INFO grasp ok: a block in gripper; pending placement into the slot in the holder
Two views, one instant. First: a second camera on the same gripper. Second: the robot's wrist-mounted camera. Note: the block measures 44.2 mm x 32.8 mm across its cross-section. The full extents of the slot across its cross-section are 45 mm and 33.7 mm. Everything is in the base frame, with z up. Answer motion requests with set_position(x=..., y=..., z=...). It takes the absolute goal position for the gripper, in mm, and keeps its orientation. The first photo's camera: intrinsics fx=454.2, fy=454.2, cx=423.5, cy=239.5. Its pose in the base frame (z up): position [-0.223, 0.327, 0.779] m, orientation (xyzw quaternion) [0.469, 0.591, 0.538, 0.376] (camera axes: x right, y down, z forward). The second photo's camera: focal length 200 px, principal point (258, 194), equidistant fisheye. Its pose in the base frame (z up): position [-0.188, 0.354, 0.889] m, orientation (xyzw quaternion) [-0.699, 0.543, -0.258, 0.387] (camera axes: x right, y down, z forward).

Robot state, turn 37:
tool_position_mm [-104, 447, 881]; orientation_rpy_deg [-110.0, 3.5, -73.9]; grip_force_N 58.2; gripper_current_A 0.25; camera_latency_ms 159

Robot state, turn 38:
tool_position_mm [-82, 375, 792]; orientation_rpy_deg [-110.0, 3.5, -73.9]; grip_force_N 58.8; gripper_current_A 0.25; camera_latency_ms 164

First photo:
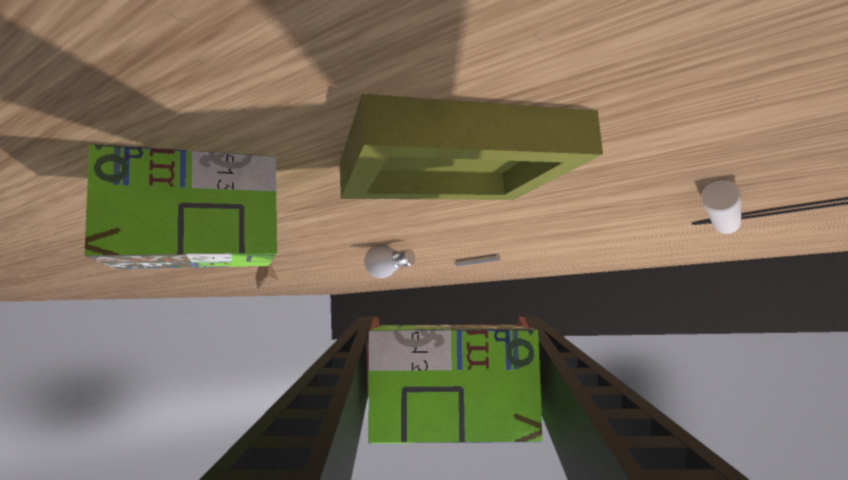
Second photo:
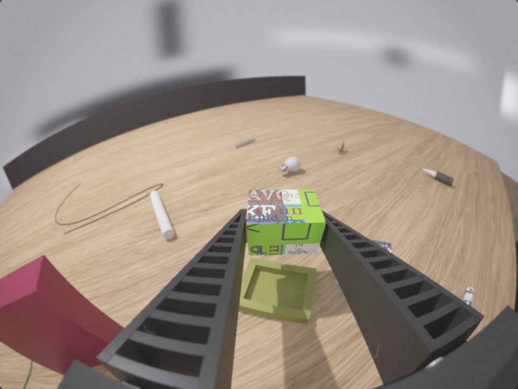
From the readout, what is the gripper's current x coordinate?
-82 mm
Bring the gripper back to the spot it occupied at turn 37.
set_position(x=-104, y=447, z=881)
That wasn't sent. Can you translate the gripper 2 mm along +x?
set_position(x=-80, y=375, z=792)
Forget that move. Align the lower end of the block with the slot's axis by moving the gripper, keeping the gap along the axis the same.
set_position(x=-99, y=374, z=792)
